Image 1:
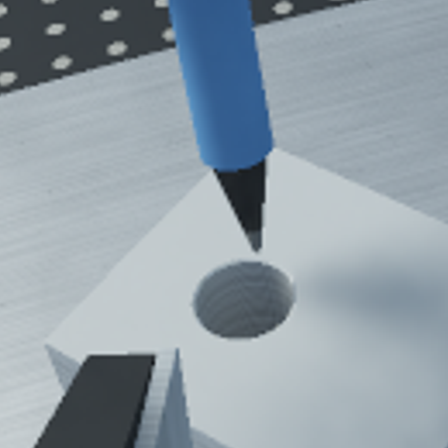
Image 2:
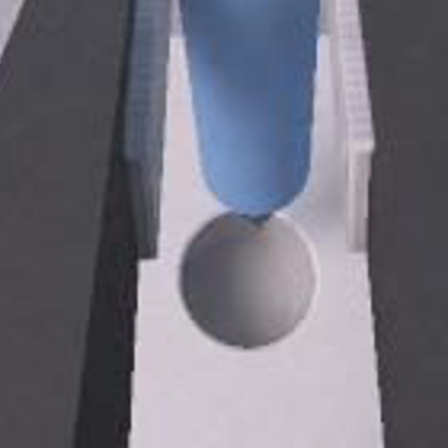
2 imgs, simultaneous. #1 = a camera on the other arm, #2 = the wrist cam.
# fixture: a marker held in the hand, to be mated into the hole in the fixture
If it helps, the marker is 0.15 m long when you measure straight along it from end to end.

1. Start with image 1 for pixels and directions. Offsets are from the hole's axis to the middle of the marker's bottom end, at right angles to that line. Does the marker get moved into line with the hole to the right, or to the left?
left

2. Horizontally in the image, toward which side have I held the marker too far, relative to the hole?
The right.

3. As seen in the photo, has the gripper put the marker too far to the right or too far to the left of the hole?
It has put it too far to the right.

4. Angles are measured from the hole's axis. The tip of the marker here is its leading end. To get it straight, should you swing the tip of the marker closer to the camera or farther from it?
farther

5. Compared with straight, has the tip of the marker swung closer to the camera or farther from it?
closer

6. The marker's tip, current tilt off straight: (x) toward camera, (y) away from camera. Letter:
x

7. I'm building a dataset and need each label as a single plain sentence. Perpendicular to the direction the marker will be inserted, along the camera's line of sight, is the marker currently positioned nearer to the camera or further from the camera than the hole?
It is positioned further from the camera.

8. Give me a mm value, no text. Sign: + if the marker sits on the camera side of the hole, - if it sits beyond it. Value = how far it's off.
-4
